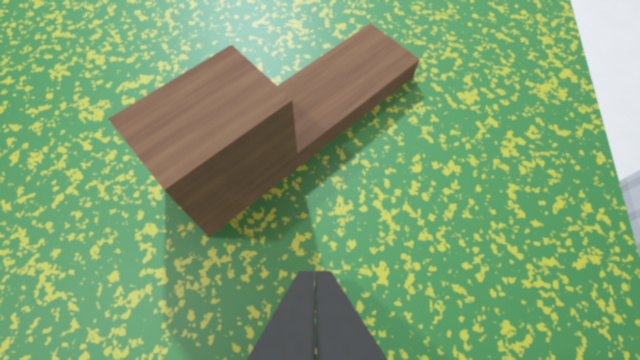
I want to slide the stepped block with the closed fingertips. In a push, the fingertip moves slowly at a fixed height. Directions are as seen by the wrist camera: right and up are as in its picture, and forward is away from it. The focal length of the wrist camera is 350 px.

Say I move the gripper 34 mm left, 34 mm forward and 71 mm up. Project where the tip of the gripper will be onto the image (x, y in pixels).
(250, 120)

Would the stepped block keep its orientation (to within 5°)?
No
